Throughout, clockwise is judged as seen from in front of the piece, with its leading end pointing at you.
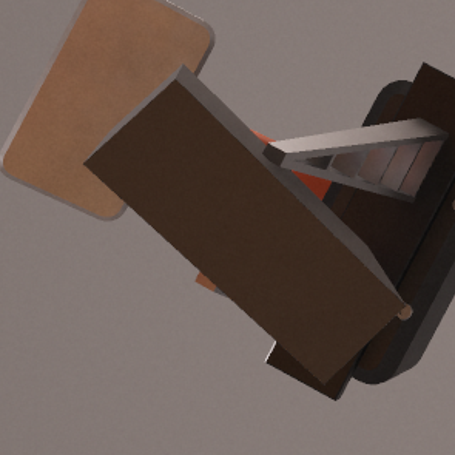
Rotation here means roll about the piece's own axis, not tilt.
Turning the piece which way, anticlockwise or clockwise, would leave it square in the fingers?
Anticlockwise
